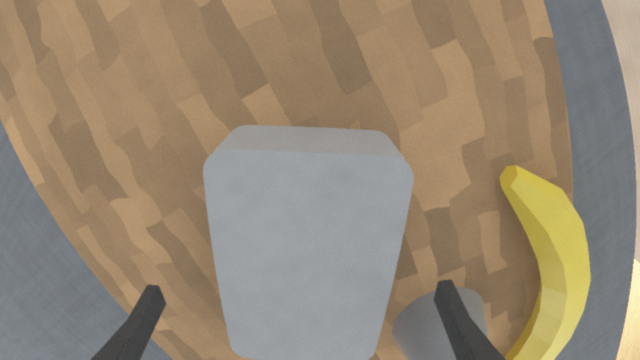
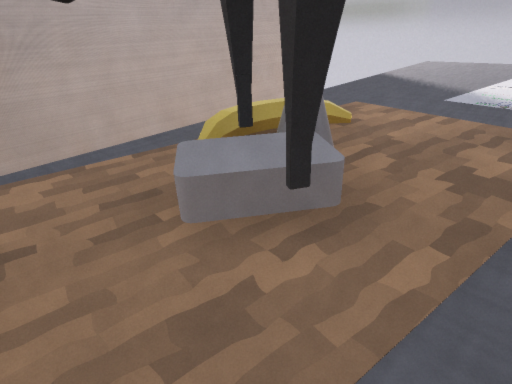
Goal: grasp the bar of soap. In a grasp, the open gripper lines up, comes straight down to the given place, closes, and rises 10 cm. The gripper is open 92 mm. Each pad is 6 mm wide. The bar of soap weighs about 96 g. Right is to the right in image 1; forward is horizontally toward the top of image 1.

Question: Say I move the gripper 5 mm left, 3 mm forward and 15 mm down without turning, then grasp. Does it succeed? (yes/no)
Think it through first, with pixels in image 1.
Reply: Open fingertips: (163, 260) and (411, 256)
Their height above the table: 11 mm
Way in: clear.
The fingers overlap it by 14 mm from their tips.
Width at the pads: 56 mm
Once gripped, the pads press on it about 5° from head-on.
Weight: about 96 g
Center of mass: (305, 260), 2 mm horizontally from the middle of where it's gripped
The pads can hold that.
Answer: yes
